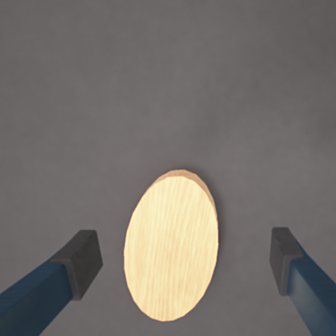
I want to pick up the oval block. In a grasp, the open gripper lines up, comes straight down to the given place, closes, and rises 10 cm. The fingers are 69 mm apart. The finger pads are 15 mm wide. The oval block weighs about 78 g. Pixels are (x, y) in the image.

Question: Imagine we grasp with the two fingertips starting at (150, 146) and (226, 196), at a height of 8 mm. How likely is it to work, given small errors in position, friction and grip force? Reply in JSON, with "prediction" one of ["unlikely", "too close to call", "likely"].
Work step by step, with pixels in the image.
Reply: Way in: clear.
The fingers overlap it by 8 mm from their tips.
They meet a corner or a slope.
That's too steep for friction to hold.
Answer: {"prediction": "unlikely"}
